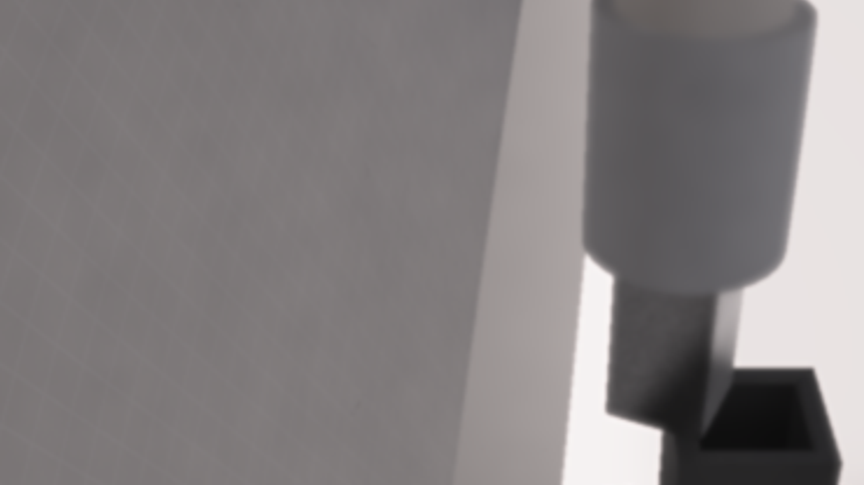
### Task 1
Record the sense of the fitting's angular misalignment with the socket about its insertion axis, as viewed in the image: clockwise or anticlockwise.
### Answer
clockwise
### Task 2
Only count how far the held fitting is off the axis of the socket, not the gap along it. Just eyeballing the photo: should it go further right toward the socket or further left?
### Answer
It should go further right.
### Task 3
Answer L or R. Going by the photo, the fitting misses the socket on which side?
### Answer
L
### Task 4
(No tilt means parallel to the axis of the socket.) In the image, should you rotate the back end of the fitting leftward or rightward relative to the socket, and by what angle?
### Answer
Leftward, 2°
